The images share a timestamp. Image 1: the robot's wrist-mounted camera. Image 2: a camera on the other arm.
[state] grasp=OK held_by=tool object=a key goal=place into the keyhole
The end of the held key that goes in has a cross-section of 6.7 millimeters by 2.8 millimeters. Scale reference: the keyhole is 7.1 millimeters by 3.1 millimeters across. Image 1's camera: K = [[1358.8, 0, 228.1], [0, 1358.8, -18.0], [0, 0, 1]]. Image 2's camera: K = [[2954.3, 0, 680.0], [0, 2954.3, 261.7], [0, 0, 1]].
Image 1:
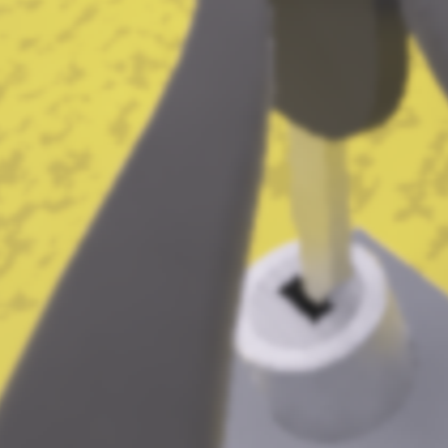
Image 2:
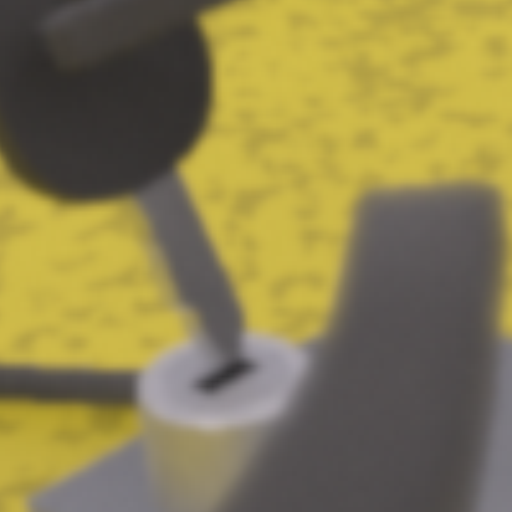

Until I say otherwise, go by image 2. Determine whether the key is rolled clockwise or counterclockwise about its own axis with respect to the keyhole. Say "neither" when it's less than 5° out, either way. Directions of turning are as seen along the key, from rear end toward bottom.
neither
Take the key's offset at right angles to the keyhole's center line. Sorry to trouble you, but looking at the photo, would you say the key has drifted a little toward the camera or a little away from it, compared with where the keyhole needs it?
away
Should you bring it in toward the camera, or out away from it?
In toward the camera
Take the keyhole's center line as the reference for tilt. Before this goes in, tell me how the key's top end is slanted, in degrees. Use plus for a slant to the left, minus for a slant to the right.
+17°
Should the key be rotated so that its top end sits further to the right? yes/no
yes
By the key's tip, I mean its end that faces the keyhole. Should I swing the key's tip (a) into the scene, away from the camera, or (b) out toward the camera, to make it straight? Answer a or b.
a
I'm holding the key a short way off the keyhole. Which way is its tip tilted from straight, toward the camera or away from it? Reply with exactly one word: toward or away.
toward
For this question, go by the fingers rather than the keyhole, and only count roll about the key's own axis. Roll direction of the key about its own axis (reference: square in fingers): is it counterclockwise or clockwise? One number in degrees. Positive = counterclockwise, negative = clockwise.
32
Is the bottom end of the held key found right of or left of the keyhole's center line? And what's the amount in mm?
0.3 mm right
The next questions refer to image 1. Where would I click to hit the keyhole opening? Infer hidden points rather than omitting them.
(305,298)
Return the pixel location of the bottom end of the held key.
(323,293)
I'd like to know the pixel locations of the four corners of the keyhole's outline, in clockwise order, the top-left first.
(274,290), (296,272), (337,307), (314,326)
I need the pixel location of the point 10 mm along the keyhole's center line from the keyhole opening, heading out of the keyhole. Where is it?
(276,235)
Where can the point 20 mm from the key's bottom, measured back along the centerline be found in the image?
(314,118)
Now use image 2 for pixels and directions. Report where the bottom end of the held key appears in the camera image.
(226,358)
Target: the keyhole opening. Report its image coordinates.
(225,376)
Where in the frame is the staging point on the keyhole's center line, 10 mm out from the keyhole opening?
(215,287)
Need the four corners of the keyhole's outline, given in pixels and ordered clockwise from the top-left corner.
(188,386), (241,356), (262,366), (210,396)
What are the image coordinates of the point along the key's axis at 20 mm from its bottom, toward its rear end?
(143,178)
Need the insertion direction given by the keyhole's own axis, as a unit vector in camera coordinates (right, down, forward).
[0.02, 0.87, 0.49]
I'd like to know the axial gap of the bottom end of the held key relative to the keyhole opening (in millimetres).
0.7
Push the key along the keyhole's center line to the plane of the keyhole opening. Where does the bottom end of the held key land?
(227,364)
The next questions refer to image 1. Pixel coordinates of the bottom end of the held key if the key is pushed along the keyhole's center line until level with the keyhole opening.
(325,297)
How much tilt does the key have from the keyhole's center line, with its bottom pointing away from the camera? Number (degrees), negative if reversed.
-12
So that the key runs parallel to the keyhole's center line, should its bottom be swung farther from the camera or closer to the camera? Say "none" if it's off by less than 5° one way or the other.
farther
